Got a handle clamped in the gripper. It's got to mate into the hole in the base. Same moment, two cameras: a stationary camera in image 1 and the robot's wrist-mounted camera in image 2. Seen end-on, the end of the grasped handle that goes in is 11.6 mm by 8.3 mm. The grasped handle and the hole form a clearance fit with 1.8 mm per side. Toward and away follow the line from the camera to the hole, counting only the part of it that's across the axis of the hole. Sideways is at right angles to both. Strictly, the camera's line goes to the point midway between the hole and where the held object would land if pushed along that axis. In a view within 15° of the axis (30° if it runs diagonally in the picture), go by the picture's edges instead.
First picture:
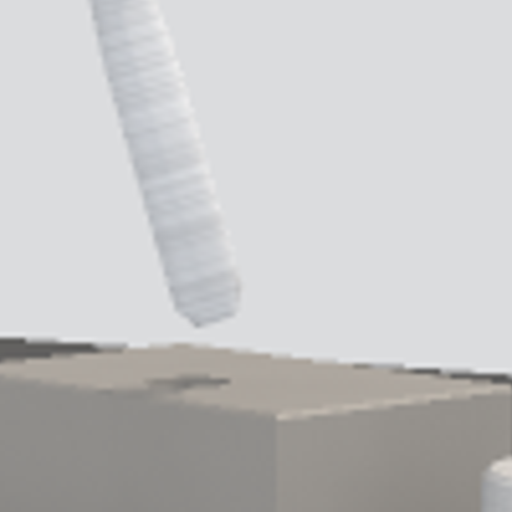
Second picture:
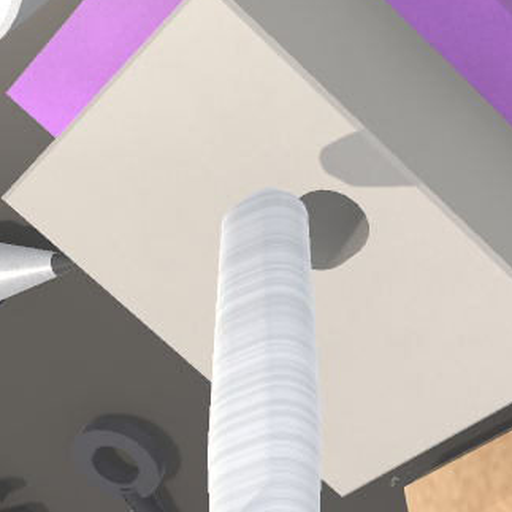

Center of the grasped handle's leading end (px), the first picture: (215, 321)
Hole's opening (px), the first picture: (187, 382)
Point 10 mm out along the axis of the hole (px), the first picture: (188, 321)
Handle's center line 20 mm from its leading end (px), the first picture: (180, 200)
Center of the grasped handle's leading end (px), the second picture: (264, 205)
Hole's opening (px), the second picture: (321, 231)
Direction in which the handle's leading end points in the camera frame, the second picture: [0.00, -0.54, 0.84]
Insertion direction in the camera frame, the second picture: [0.29, -0.51, 0.81]
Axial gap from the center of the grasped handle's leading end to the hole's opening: 11.3 mm
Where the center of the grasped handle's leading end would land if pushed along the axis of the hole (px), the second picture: (287, 163)
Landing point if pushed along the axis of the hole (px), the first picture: (214, 391)
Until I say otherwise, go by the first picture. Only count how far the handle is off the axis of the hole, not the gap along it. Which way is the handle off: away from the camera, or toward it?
toward
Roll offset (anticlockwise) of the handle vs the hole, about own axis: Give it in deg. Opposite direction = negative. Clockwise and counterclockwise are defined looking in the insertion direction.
-21
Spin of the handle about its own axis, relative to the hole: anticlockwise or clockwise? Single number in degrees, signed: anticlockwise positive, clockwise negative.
-21
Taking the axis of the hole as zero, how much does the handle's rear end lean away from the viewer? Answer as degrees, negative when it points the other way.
2
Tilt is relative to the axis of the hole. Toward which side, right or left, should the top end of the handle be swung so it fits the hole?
right
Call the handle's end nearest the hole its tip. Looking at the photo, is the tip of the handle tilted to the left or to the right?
To the right.
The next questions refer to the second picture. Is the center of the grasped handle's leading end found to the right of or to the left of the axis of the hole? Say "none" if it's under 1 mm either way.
Left
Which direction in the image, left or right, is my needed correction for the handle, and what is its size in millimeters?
Right, 8.6 mm
